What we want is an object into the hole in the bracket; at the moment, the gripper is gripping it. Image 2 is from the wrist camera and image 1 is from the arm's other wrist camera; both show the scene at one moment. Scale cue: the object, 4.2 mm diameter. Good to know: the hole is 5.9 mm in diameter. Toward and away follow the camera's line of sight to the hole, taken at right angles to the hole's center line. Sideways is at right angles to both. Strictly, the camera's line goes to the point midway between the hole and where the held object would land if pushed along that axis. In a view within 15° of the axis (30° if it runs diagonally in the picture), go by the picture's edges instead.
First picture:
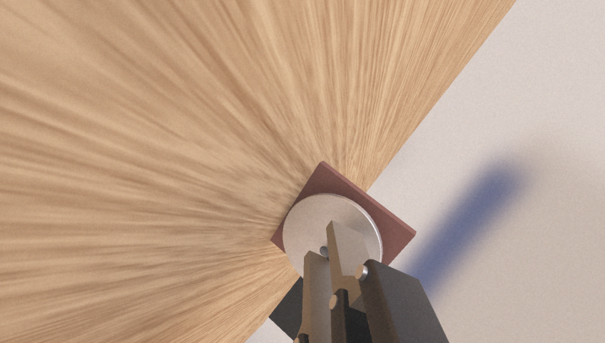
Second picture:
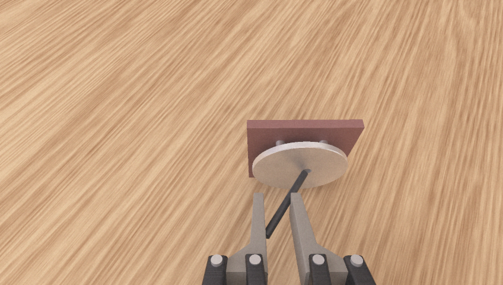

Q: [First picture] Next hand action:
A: Swing the object's rear end 11 degrees to the left and 33 degrees away from the viewer, pivoting on its leading end. Move the object 1.4 mm away from the viewer. Then guide it straight in.
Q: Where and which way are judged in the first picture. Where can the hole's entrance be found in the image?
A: [324, 251]
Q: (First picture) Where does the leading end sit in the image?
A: [325, 250]
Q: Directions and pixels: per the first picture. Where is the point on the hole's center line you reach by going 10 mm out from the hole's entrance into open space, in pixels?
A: [317, 259]
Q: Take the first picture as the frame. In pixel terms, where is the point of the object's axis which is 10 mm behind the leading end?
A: [327, 253]
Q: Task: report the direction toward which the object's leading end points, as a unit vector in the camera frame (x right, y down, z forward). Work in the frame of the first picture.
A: [-0.06, 0.10, 0.99]
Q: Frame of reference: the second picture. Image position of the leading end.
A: [304, 173]
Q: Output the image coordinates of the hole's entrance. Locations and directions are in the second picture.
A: [306, 171]
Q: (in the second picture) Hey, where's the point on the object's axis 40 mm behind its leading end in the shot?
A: [272, 225]
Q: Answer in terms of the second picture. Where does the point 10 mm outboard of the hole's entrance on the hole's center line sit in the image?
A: [308, 186]
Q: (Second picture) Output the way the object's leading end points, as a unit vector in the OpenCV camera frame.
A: [0.53, -0.59, 0.61]
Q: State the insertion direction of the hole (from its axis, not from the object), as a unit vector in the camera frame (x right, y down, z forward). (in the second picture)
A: [0.00, -0.85, 0.53]
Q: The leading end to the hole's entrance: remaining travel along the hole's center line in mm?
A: 1.3 mm
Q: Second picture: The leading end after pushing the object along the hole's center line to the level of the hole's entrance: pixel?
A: [304, 171]
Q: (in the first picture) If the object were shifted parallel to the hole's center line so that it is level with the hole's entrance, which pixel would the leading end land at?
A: [325, 249]
